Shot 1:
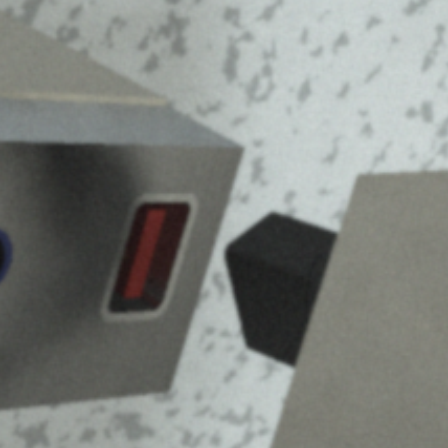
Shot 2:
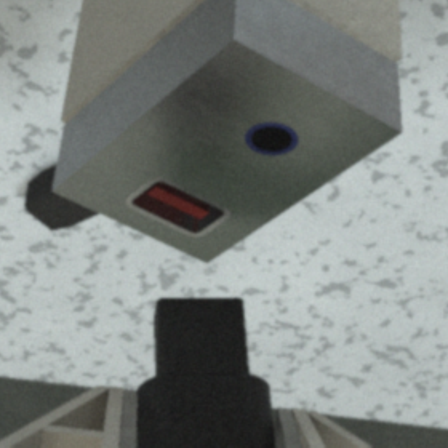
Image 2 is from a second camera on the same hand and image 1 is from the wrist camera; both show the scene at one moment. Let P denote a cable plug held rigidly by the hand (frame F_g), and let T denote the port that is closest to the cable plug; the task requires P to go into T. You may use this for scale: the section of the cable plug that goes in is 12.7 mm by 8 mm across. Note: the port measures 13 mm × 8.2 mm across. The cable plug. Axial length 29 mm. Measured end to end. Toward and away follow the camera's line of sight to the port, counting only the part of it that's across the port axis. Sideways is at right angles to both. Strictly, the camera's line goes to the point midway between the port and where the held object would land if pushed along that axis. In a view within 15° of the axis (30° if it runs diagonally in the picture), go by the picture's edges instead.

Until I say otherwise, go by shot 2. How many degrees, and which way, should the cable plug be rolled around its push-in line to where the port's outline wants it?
30° clockwise.
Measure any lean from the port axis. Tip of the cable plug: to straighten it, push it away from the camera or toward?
Away
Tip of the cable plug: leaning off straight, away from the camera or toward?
Toward
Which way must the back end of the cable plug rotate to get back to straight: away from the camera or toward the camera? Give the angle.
Toward the camera, 5°
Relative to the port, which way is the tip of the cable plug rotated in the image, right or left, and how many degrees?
Left, 7 degrees
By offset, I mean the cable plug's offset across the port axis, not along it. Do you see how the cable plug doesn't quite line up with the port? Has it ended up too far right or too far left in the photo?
It's ended up too far right.
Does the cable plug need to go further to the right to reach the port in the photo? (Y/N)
N
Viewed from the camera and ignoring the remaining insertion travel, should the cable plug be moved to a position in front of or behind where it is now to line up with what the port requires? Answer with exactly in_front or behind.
in_front
